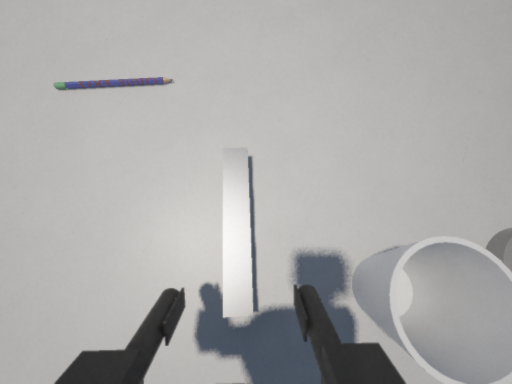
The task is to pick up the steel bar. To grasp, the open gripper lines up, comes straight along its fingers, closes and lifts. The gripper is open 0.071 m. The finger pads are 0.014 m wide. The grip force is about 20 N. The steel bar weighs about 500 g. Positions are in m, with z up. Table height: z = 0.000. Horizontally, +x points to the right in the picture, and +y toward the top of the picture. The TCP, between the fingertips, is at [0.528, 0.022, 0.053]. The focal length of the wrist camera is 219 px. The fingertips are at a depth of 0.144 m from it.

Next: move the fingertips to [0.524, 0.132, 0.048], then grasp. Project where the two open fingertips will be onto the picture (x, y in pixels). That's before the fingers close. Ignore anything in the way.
[194, 147] and [282, 146]

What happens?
The fingers miss it, and close on air.
